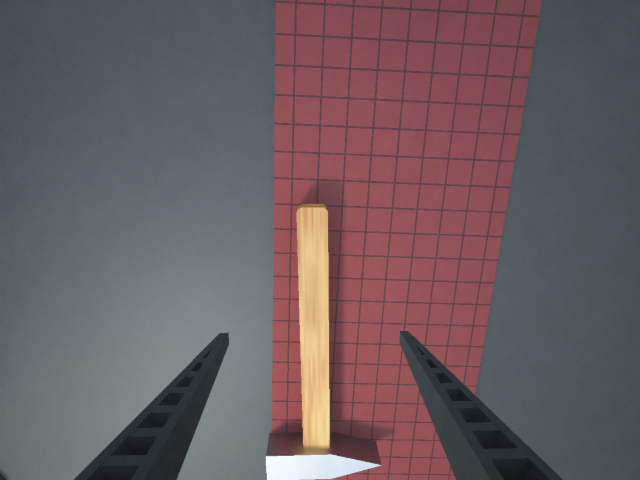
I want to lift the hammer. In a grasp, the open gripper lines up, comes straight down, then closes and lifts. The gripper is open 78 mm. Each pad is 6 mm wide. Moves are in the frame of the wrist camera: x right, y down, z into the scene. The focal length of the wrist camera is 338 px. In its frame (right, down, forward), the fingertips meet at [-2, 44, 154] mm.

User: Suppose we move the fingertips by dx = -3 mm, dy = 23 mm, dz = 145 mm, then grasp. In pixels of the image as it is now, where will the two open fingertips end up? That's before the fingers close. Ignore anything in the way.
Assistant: [269, 316] and [358, 315]

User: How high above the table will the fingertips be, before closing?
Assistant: 15 mm

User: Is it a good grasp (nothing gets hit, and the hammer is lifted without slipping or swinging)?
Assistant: No
